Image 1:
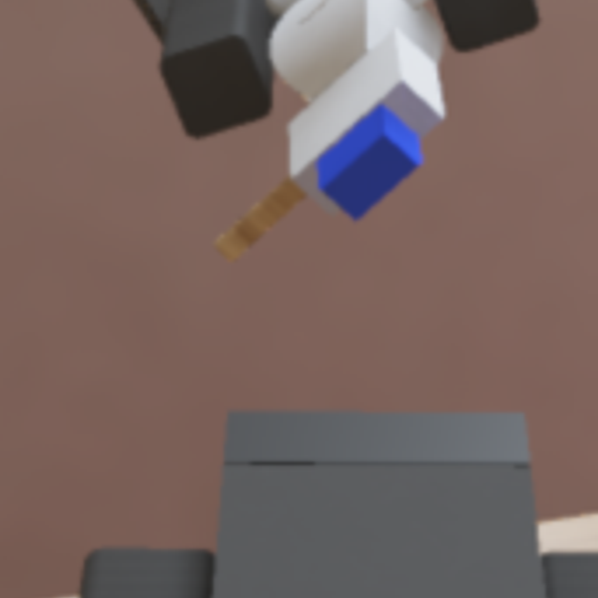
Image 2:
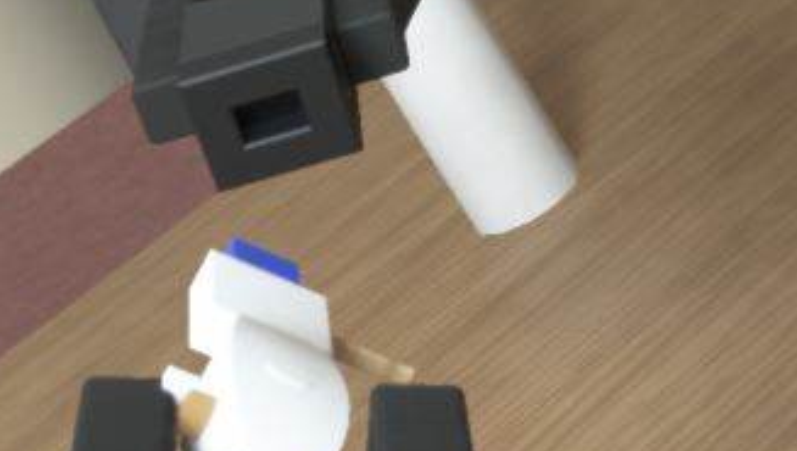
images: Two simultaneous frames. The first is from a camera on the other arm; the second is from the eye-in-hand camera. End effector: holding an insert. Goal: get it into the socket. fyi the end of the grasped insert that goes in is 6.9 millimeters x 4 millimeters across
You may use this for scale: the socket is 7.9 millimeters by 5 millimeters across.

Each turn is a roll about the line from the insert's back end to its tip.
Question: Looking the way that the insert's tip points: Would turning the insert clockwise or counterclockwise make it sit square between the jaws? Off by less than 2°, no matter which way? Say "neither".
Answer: counterclockwise
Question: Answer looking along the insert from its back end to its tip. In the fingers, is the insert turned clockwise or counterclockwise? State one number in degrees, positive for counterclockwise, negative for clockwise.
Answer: -25
